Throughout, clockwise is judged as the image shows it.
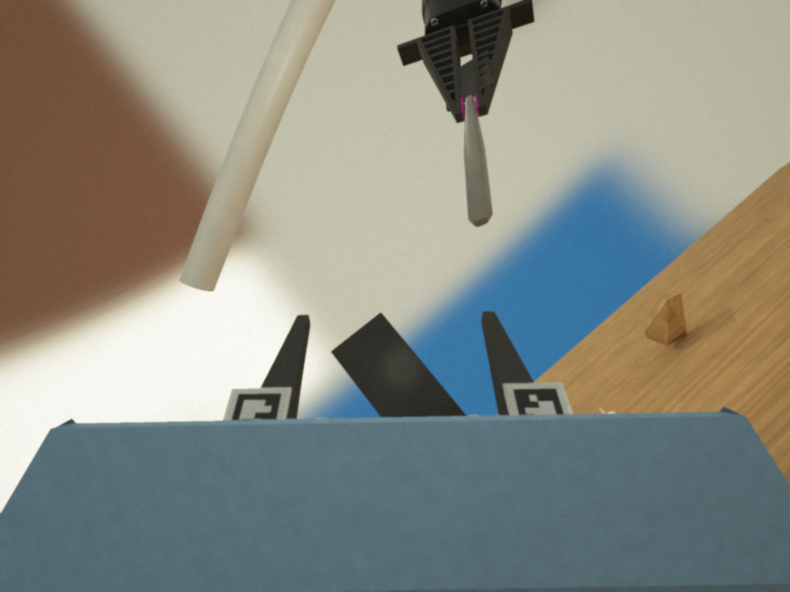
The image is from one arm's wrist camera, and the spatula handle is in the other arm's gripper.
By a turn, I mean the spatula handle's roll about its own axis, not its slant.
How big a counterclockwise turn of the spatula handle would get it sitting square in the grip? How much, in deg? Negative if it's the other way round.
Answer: -15
